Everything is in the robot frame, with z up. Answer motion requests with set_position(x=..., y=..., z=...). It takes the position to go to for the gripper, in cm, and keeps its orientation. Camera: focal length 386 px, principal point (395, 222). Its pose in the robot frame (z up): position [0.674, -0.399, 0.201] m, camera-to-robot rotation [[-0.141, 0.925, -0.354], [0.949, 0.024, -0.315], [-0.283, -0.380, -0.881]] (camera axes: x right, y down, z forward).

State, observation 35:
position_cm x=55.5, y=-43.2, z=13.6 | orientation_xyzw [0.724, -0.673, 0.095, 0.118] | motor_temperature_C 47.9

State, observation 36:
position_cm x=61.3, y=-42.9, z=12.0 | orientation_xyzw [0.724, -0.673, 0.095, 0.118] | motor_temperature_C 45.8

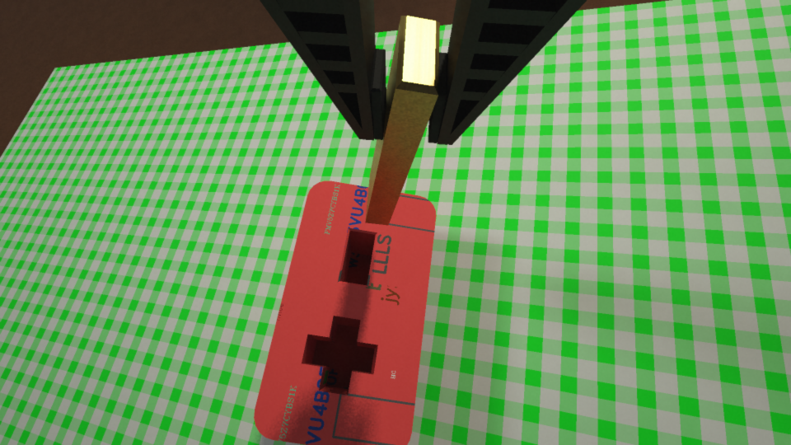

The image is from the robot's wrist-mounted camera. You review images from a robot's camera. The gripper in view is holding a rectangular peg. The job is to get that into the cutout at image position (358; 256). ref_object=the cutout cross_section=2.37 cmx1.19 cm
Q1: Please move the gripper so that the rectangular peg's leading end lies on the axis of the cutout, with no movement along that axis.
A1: set_position(x=63.0, y=-43.4, z=12.2)
